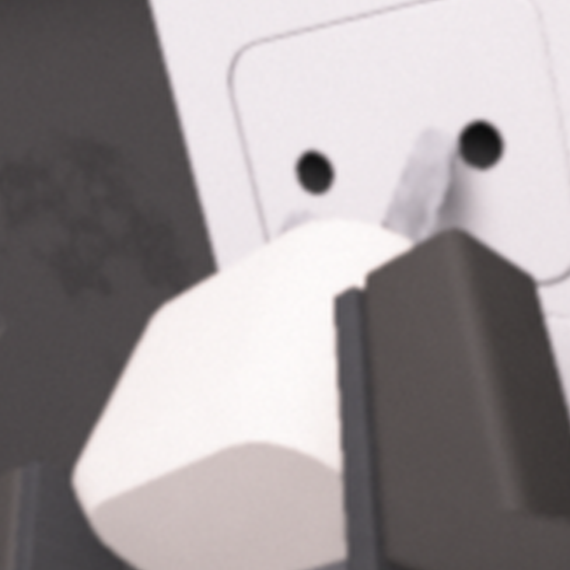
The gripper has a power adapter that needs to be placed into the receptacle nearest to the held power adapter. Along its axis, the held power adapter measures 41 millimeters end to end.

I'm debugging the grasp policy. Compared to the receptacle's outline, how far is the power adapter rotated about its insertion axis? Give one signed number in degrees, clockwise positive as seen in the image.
-20°

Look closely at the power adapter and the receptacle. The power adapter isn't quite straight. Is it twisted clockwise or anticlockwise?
anticlockwise

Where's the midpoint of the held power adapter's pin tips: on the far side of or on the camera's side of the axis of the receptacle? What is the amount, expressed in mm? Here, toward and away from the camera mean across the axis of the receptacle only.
far side, 2.0 mm

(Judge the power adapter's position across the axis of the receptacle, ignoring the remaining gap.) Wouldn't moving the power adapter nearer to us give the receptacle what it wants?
Yes

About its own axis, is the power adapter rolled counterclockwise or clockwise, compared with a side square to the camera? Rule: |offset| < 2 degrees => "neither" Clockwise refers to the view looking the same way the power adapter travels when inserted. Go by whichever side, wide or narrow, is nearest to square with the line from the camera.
clockwise

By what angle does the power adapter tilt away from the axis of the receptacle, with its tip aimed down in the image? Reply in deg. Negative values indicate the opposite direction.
-29

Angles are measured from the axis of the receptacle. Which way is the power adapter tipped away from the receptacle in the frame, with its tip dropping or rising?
rising
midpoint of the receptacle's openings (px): x=393, y=159
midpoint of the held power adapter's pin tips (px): x=368, y=184
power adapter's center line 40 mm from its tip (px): x=233, y=513
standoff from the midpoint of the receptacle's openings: 2.9 mm
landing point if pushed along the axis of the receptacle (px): x=382, y=177
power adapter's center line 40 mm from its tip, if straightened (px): x=106, y=306
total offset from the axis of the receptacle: 2.3 mm
